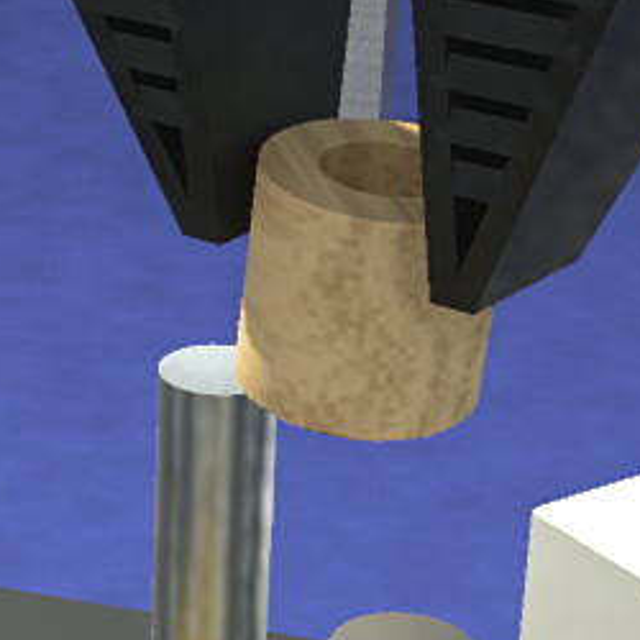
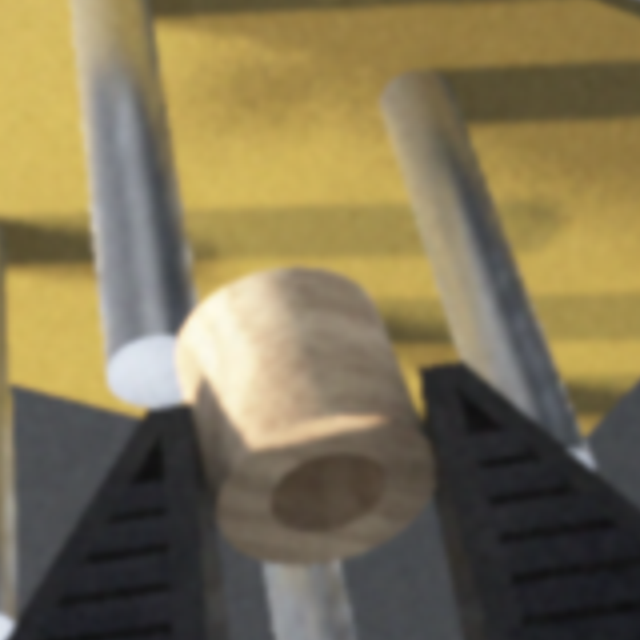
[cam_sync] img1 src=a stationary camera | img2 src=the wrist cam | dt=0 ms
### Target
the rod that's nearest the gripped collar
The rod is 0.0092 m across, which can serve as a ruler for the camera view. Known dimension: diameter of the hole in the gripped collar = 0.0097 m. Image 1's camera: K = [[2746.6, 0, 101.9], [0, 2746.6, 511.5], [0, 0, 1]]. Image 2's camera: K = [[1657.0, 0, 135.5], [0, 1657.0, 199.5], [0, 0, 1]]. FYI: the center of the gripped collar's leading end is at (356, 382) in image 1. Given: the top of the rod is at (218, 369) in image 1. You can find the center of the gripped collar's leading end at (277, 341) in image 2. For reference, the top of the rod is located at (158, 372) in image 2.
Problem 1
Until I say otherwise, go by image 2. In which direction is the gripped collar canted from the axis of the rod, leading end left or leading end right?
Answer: left
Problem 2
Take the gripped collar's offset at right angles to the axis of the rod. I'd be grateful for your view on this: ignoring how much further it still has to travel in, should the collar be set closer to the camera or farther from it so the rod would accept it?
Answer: farther
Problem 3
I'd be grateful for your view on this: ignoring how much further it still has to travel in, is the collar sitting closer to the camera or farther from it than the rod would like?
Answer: closer
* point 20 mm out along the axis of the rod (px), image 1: (227, 118)
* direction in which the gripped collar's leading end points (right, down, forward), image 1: [-0.08, 0.86, 0.51]
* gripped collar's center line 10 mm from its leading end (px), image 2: (305, 426)
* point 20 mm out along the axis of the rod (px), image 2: (182, 555)
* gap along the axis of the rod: 1.4 mm
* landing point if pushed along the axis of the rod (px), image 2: (274, 330)
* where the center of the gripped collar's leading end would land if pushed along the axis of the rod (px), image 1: (355, 399)
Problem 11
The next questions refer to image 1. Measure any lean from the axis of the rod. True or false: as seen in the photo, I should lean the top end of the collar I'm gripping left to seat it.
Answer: True
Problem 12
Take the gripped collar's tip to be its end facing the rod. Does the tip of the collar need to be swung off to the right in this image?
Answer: Yes.
